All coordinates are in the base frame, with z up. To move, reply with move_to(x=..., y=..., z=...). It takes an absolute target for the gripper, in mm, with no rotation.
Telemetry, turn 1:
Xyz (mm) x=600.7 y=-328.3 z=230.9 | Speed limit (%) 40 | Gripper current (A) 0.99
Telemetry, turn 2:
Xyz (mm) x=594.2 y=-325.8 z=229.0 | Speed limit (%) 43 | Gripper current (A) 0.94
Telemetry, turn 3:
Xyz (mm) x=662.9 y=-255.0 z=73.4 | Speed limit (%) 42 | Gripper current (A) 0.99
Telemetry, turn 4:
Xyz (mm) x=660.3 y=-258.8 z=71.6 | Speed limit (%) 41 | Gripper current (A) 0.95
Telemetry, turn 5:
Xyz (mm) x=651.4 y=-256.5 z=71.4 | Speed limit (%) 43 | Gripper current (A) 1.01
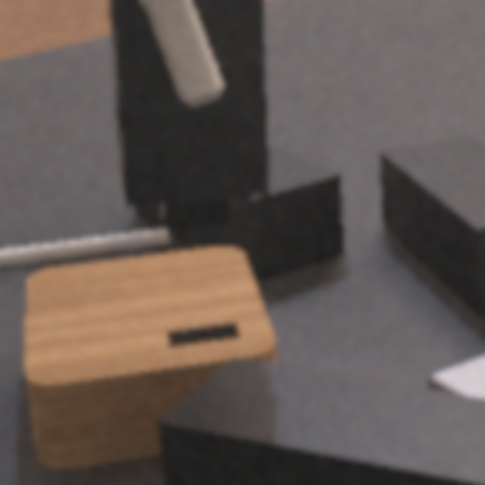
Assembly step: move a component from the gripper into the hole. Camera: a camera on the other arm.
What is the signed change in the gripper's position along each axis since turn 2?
x=57.2 y=69.3 z=-157.6
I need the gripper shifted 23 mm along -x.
move_to(x=628.4, y=-256.5, z=71.4)
